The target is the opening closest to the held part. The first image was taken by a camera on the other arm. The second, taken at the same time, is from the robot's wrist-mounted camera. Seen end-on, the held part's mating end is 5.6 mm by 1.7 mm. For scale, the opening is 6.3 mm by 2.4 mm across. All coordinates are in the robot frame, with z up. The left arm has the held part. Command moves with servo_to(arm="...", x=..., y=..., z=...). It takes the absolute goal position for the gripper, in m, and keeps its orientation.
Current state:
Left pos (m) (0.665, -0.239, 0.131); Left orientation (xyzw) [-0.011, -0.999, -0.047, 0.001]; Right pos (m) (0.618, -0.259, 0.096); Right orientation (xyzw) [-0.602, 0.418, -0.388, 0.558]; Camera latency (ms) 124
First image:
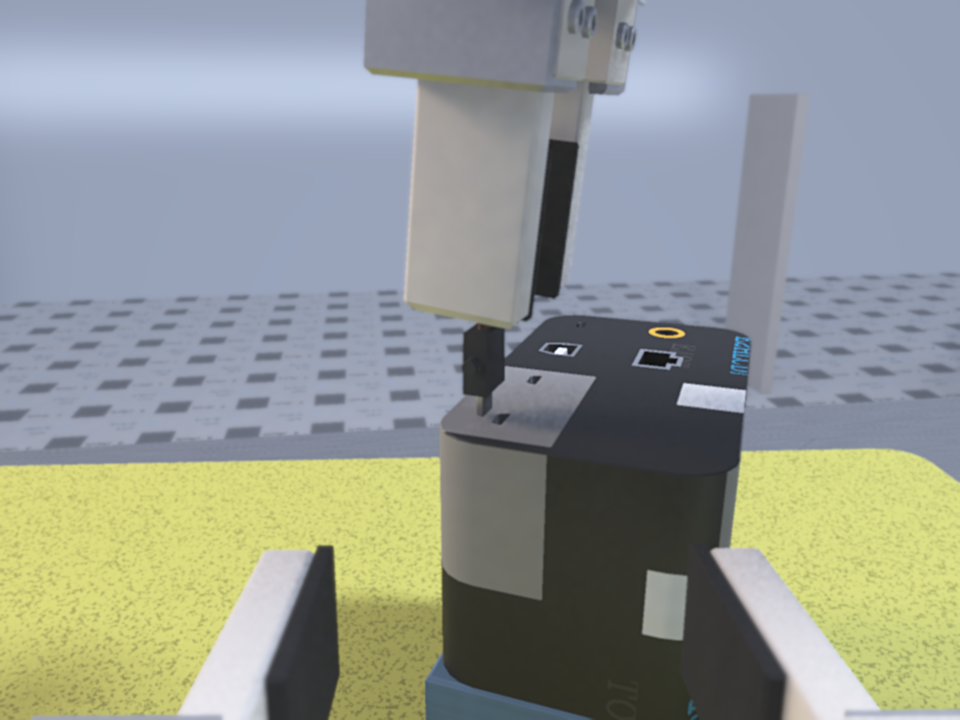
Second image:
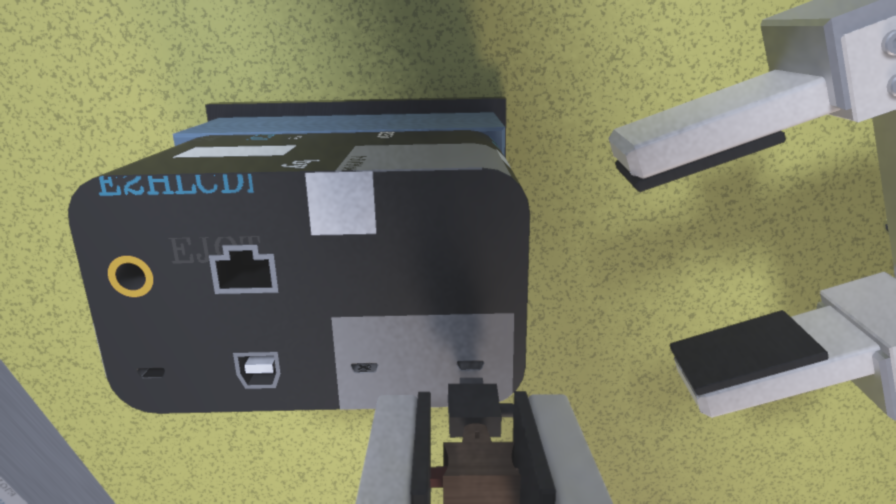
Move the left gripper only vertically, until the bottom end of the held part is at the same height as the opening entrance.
servo_to(arm="left", x=0.665, y=-0.239, z=0.130)
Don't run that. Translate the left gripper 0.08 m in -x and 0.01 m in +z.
servo_to(arm="left", x=0.585, y=-0.239, z=0.141)
